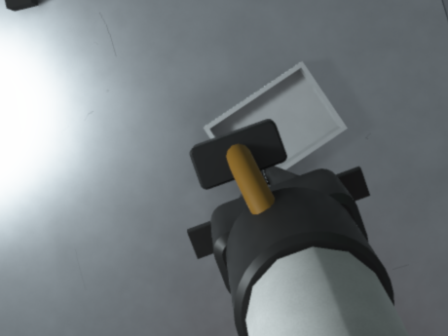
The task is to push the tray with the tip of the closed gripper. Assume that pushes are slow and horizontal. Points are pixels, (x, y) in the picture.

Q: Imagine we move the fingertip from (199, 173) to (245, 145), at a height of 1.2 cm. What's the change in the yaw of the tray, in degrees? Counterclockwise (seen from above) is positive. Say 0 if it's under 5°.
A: 0
